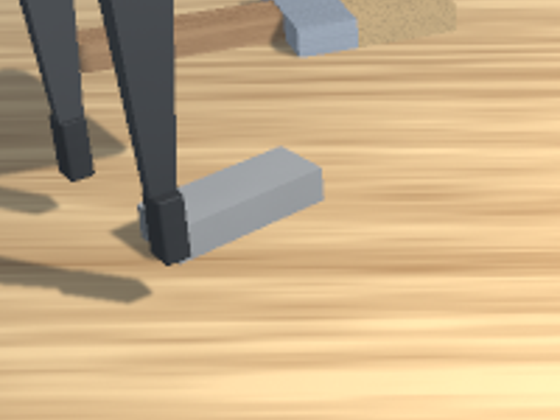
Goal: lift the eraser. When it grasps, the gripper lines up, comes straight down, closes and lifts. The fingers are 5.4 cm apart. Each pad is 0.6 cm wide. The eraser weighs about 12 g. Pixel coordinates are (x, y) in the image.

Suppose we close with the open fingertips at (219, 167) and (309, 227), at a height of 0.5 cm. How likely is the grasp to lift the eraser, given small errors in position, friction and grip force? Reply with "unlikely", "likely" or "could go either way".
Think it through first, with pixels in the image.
Way in: clear.
The fingers overlap it by 0.7 cm from their tips.
Width at the pads: 2.2 cm
Once gripped, the pads press on it head-on.
Weight: about 12 g
Center of mass: (233, 202), 1.0 cm horizontally from the middle of where it's gripped
The pads can hold that.
Answer: likely
